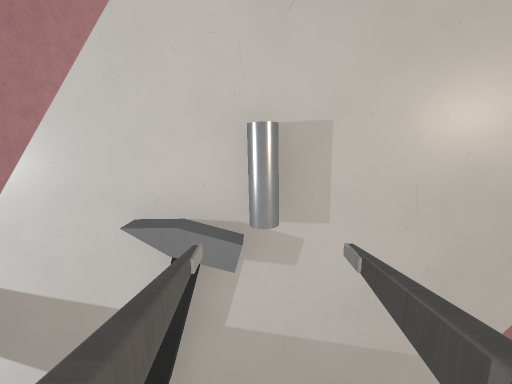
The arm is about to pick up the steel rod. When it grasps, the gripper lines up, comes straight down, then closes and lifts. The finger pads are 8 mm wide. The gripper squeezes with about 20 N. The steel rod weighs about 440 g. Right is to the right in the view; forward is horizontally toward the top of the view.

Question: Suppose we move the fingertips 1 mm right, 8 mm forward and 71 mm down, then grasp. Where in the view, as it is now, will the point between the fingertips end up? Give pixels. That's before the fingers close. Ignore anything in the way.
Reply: [267, 205]

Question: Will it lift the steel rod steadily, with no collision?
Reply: No

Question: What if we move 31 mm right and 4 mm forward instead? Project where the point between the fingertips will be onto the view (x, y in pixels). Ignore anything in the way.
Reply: [327, 242]

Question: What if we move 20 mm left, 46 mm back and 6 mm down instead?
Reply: [239, 313]
